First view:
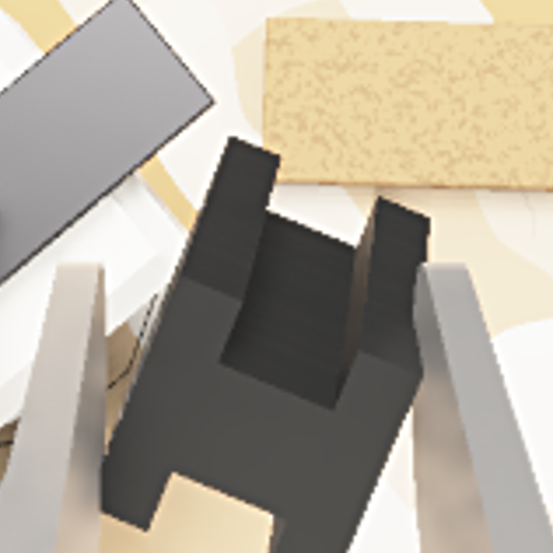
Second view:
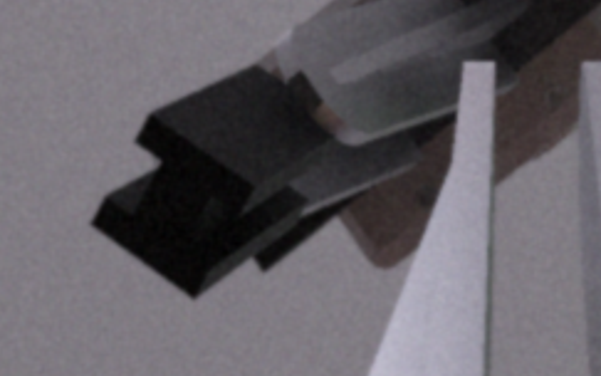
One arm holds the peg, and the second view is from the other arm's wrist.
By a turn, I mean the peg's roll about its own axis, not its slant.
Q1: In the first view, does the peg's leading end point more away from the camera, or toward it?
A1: Away
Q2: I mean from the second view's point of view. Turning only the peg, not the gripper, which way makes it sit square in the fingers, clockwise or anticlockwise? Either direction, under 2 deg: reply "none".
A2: Clockwise
